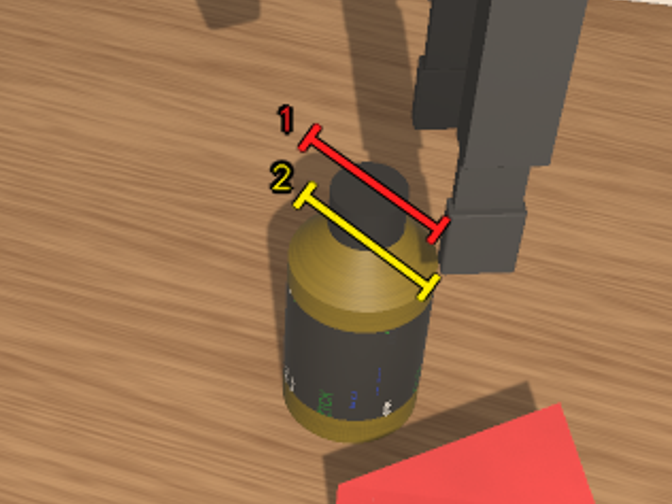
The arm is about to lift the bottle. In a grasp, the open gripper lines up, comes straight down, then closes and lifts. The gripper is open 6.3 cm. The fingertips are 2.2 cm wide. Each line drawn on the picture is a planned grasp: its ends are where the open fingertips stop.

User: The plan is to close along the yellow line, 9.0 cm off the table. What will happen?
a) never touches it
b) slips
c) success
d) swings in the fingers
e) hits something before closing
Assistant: c
